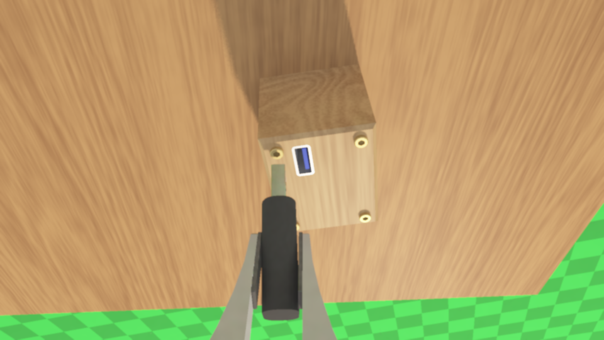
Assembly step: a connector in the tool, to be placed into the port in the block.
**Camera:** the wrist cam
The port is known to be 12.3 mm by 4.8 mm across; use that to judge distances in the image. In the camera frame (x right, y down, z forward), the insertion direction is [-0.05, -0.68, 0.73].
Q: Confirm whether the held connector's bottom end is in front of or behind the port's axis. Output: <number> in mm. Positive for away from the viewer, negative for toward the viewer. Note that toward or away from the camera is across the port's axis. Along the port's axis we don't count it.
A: -2.4
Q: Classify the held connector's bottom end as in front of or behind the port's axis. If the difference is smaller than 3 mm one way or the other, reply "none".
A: none
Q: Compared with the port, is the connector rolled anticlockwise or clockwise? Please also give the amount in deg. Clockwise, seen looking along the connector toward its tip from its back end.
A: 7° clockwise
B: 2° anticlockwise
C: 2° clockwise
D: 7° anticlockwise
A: A
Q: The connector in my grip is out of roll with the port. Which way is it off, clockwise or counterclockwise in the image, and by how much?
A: Clockwise, by 7°.
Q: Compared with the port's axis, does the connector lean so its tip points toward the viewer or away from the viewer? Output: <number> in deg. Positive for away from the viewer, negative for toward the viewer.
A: -18
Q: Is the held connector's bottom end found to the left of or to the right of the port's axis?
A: left
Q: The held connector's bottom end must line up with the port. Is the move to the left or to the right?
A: right
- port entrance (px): [303, 160]
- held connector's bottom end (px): [278, 172]
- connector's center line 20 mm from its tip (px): [279, 229]
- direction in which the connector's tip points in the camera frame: [-0.04, -0.87, 0.49]
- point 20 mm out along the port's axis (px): [306, 203]
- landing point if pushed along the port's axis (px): [278, 156]
